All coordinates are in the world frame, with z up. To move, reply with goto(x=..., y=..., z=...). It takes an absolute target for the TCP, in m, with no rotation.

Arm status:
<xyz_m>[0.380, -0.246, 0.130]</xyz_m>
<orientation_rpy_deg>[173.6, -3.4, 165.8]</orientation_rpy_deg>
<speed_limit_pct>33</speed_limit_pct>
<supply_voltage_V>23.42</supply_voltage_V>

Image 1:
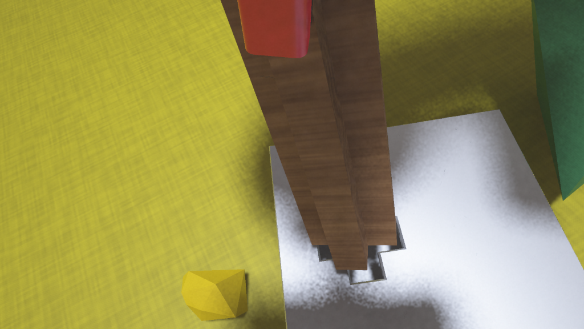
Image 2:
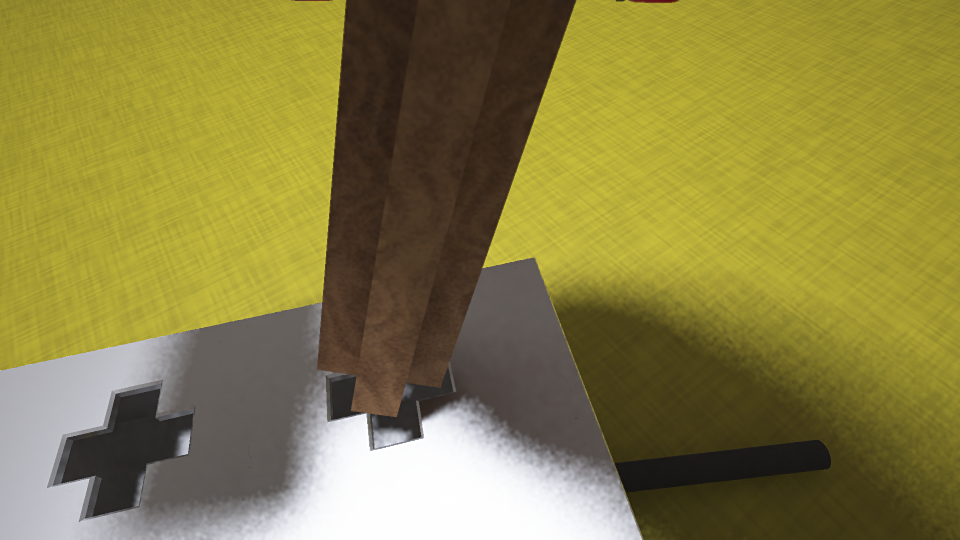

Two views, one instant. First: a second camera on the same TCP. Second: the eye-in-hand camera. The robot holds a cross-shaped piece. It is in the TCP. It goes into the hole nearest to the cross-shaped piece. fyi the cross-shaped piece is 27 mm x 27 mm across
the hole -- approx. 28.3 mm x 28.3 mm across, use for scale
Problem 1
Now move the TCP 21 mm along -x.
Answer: goto(x=0.359, y=-0.246, z=0.130)
